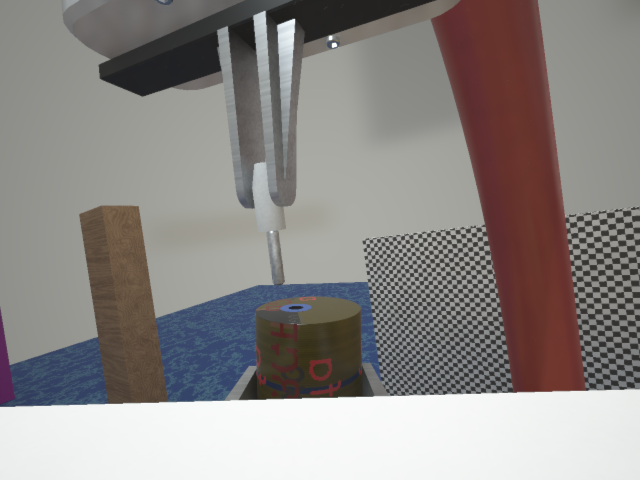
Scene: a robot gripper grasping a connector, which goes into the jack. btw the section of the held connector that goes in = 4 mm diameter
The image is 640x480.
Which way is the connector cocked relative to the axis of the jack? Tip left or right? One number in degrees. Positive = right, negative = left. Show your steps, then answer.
Tip at (279, 284)
30 mm back along its center line: (267, 192)
If it were straight, that would be at (276, 193)
The difference has a component of 9.1 px left
At about 3.14 px/mm, that's 9.1 / 3.14 = 2.9 mm
Its tail end leans asin(2.9 / 30) = 6° that way, so its tip points right
Final answer: +6
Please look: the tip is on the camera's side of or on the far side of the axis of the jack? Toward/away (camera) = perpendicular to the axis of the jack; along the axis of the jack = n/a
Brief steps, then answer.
Tip at (279, 284), jack at (296, 307)
Gap along the axis ≈ 6.6 mm
Pushed straight in, it lands at (279, 303)
Its miss has a component of 4.7 px away from the camera
Scale that way ≈ 0.76 px/mm
Offset = 4.7 / 0.76 = 6.2 mm
Final answer: Far side
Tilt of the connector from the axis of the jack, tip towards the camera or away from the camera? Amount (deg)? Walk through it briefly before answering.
If it were straight, the connector would be seen about 81° from end-on
It's seen about 75° from end-on
Its tail end leans 81 - 75 = 6° towards the camera, so its tip points away from the camera
Final answer: 6 deg away
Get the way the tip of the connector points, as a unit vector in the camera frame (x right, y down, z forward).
[0.10, 0.99, 0.13]
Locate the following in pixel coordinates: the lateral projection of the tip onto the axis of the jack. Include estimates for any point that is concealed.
(295, 286)
